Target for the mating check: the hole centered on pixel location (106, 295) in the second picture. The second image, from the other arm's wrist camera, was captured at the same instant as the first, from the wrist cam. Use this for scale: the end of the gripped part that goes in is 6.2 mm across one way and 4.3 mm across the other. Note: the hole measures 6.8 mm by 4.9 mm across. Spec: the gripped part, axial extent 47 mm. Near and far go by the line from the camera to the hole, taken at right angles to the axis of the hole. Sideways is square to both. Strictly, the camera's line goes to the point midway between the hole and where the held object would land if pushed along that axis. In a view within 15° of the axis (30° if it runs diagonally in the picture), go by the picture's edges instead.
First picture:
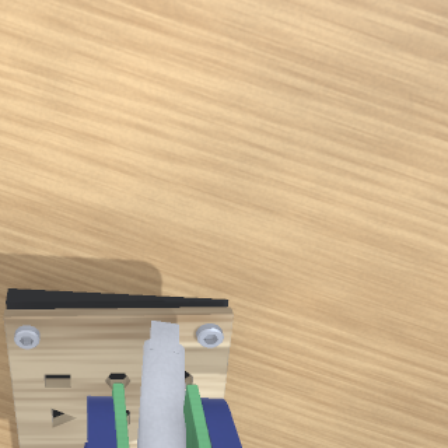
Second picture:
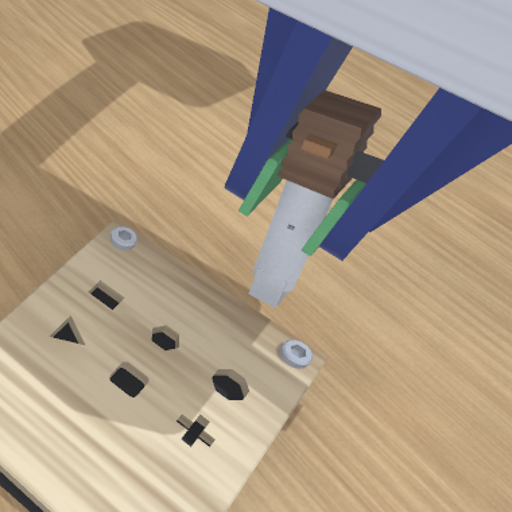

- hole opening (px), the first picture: [57, 381]
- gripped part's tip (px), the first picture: [164, 328]
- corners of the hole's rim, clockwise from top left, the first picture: [43, 374], [70, 374], [71, 387], [45, 387]
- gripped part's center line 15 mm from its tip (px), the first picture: [163, 386]
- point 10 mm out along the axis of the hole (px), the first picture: [56, 418]
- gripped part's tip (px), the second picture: [266, 296]
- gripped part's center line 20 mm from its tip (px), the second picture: [294, 227]
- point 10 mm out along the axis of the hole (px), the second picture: [118, 267]
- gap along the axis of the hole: 4.2 mm
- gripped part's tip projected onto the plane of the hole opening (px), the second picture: [258, 307]
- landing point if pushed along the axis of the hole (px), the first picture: [161, 314]
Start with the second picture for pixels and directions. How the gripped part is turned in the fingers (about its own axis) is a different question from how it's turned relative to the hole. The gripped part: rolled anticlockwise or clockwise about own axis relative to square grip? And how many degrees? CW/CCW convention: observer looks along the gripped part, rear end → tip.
0 deg
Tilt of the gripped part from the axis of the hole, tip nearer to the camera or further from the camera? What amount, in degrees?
2 deg nearer
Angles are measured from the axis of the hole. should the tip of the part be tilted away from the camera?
yes
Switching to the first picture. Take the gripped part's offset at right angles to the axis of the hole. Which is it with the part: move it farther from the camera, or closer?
Move it farther from the camera, 21.7 mm.
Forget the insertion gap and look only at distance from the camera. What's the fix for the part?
Move it away from the camera.
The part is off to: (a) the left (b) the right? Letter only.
b
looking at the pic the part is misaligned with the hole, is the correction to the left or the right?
to the left
